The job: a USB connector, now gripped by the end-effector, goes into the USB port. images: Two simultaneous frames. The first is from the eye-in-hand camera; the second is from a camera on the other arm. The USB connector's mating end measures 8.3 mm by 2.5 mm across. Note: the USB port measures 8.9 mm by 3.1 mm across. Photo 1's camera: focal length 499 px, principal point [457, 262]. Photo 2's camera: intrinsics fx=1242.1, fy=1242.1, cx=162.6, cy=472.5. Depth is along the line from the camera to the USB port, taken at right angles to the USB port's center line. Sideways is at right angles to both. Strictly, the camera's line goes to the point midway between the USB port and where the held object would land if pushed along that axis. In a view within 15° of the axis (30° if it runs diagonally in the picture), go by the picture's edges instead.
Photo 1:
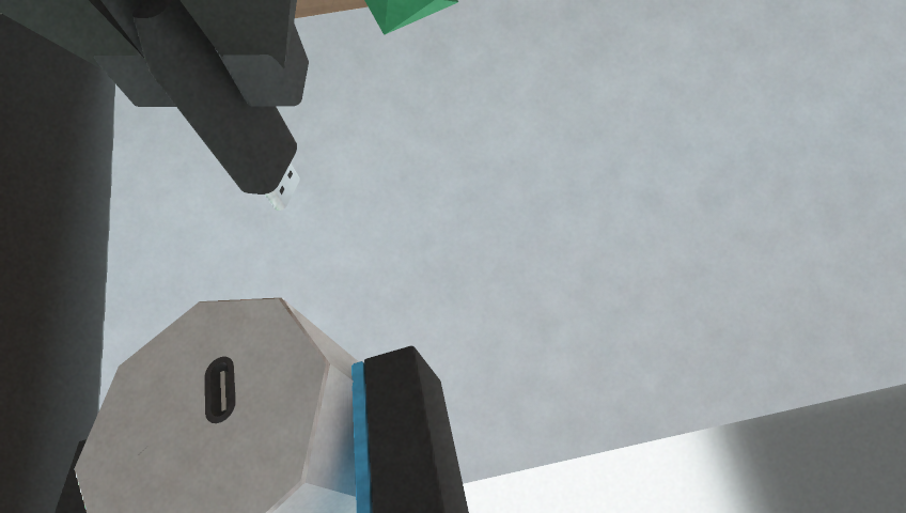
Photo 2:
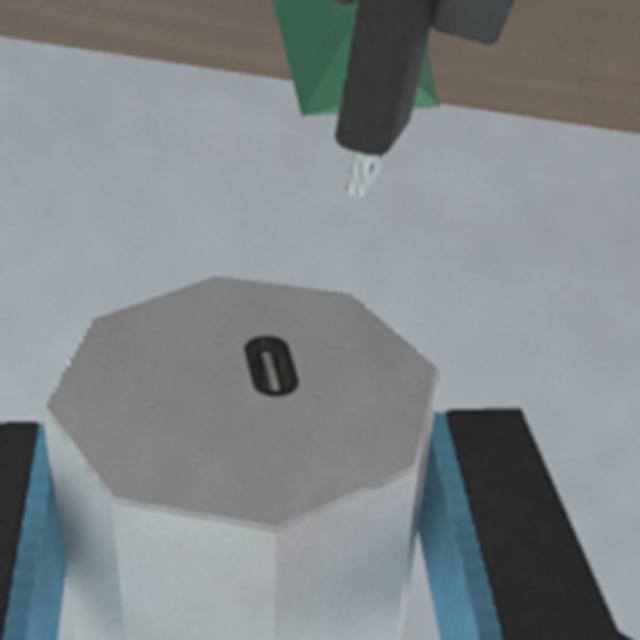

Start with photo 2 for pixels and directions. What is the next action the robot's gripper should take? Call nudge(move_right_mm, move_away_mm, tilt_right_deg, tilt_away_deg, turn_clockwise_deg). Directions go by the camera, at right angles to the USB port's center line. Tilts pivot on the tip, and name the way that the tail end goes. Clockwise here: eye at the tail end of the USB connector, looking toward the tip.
nudge(-9.6, -34.4, -6, 0, -31)
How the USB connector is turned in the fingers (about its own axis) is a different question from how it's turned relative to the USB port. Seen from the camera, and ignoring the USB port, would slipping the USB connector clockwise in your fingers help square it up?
No
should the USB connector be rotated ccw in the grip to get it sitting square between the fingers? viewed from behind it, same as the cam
yes
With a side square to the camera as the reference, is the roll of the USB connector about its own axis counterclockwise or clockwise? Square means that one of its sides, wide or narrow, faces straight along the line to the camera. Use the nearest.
Clockwise
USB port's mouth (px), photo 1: [219, 388]
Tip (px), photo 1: [287, 193]
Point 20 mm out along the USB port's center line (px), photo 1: [114, 340]
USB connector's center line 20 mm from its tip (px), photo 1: [231, 108]
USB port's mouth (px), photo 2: [271, 365]
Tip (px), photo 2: [362, 182]
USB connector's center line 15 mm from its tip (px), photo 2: [384, 70]
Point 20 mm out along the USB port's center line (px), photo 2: [274, 205]
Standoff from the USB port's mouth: 2.8 mm
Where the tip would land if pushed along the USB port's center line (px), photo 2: [361, 201]
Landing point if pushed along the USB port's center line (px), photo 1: [295, 202]
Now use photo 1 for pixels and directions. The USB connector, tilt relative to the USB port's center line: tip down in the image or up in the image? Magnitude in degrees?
5° down
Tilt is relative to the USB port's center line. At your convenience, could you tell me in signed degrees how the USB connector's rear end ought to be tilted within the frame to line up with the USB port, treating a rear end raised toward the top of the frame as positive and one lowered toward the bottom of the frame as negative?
-5°
